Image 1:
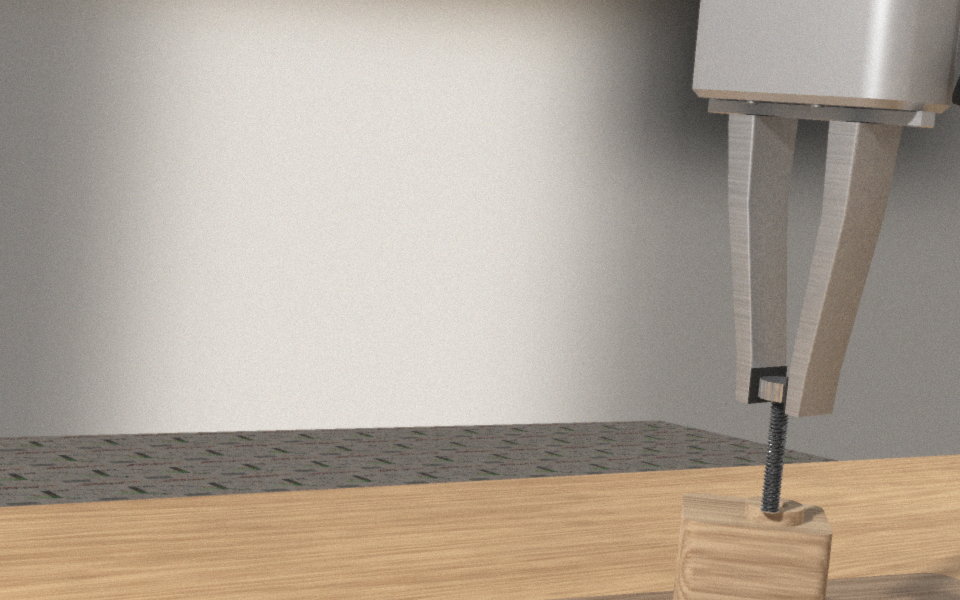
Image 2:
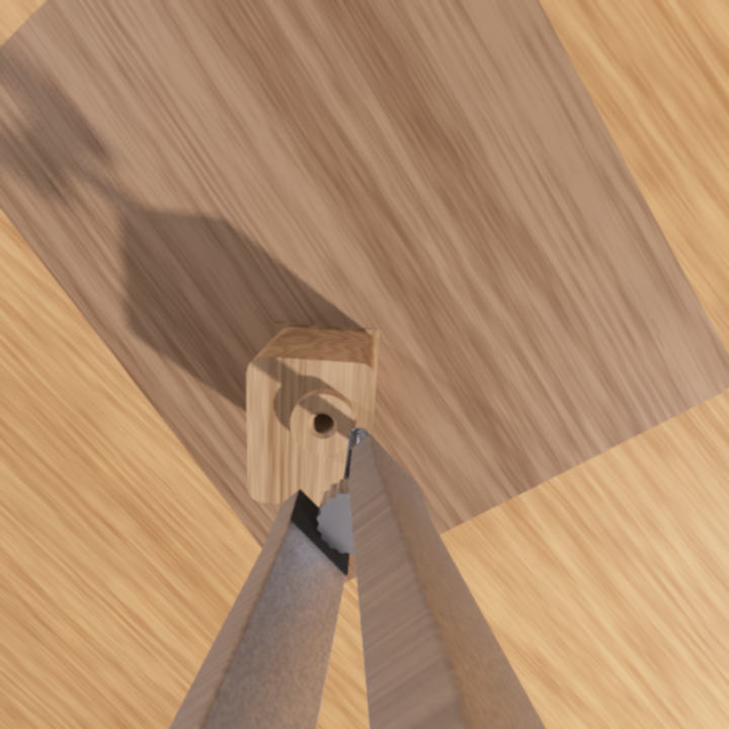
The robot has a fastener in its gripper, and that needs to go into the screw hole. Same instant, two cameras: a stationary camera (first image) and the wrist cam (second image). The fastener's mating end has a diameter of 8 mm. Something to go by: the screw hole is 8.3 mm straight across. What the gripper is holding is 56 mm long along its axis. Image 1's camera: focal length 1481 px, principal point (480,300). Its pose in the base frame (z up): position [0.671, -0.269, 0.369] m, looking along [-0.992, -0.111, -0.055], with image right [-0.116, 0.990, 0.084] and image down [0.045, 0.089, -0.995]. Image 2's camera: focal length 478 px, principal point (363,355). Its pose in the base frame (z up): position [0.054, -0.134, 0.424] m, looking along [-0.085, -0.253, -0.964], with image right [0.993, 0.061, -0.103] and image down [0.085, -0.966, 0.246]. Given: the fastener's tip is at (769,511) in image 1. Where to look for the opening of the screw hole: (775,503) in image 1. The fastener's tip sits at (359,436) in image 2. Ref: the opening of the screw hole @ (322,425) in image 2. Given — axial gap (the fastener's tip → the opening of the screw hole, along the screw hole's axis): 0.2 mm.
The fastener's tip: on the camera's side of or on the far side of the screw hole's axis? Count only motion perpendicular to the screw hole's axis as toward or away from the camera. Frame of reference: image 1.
camera's side
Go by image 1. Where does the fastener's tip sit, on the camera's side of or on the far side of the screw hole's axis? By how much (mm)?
camera's side, 14.6 mm
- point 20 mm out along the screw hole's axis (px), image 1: (779,458)
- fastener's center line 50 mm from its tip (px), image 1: (781,395)
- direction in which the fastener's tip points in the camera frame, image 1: [-0.07, 0.99, 0.13]
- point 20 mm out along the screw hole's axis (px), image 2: (316,448)
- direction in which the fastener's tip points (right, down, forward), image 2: [0.03, -0.25, 0.97]
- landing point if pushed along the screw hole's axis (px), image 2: (359,436)
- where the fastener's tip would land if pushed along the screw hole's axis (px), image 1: (769,511)
